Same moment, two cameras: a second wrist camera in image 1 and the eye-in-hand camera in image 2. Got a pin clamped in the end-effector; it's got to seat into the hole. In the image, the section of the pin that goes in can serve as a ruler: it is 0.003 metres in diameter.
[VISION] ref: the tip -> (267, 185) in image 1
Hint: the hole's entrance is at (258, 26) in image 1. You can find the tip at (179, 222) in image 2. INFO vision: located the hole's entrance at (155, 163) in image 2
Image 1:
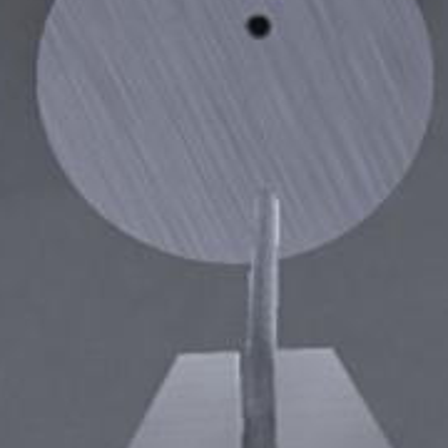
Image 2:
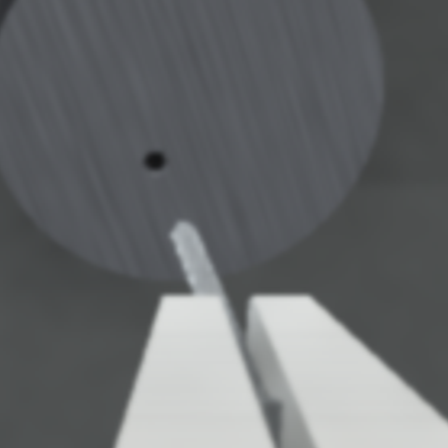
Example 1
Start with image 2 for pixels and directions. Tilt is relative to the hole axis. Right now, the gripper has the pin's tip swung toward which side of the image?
Left
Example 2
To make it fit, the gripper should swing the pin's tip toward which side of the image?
Right
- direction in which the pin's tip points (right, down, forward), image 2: [-0.04, -0.37, 0.93]
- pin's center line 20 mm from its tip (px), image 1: (263, 277)
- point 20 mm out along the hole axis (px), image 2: (166, 214)
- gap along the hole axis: 40 mm
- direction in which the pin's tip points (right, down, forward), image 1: [0.05, -0.45, 0.89]
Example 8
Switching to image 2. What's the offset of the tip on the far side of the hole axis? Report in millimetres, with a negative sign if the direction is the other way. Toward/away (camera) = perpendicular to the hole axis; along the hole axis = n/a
-7
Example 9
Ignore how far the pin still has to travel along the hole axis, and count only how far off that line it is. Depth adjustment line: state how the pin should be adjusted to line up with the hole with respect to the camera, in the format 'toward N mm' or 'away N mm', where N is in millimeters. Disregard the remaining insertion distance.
away 7 mm
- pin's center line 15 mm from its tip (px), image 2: (196, 264)
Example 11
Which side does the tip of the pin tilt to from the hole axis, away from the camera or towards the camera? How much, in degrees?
4.3° away
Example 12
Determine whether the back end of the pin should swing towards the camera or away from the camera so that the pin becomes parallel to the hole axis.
away
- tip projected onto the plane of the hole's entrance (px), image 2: (156, 117)
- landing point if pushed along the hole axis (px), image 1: (261, 74)
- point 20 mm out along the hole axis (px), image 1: (260, 72)
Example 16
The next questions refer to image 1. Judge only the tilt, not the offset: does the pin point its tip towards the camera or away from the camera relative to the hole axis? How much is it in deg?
5.0° towards
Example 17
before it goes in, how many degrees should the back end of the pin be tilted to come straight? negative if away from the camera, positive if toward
+5.0°
